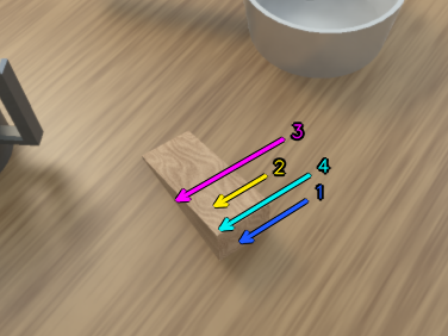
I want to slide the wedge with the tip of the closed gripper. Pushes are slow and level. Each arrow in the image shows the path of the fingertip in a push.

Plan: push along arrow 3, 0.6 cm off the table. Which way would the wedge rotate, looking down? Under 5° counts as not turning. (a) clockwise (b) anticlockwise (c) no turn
b
